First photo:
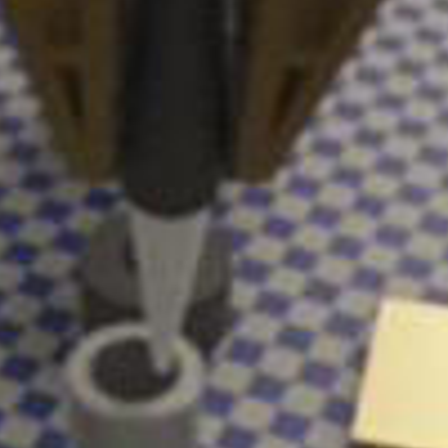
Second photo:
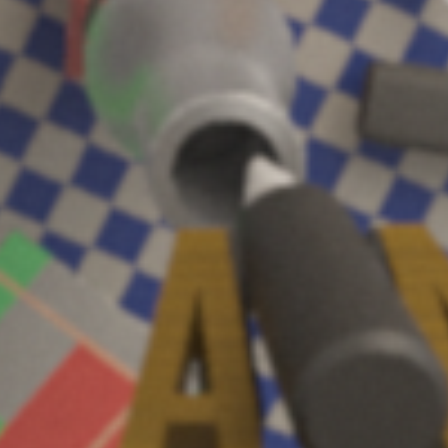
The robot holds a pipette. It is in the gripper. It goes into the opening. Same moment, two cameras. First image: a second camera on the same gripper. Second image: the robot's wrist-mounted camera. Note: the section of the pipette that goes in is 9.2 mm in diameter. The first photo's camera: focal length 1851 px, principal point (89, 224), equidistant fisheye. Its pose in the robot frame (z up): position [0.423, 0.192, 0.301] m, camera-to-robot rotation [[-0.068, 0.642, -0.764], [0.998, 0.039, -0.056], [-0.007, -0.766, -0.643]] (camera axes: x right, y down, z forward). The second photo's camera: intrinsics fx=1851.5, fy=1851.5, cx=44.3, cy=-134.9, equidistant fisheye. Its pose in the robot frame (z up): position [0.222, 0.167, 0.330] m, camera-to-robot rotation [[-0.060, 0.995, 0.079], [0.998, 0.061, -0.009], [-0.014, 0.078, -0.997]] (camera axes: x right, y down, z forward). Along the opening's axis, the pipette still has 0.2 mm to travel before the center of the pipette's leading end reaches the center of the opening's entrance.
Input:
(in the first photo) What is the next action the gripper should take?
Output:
Move the pipette 3.2 mm to the left. Then slide it straight in.
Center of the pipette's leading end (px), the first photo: (162, 366)
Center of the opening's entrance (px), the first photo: (134, 369)
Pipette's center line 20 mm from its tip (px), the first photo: (168, 237)
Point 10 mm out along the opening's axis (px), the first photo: (135, 307)
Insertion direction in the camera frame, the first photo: [0.01, 0.77, 0.64]
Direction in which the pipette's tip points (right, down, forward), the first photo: [-0.01, 0.77, 0.64]
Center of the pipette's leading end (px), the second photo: (258, 168)
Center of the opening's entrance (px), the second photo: (226, 171)
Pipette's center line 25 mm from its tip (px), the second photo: (290, 235)
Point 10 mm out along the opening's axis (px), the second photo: (235, 196)
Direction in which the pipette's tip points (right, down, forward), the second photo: [0.00, -0.08, 1.00]
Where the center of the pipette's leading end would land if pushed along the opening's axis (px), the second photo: (258, 167)
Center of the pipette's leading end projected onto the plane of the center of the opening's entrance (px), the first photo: (162, 367)
